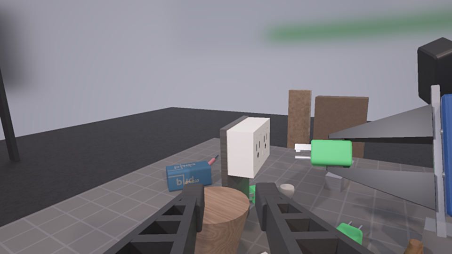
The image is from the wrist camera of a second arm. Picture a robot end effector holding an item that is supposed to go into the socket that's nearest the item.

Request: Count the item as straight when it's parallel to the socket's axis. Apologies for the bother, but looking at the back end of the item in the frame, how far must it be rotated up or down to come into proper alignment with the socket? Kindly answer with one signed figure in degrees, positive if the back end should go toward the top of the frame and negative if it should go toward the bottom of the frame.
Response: -3°

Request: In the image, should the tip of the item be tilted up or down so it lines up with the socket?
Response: up
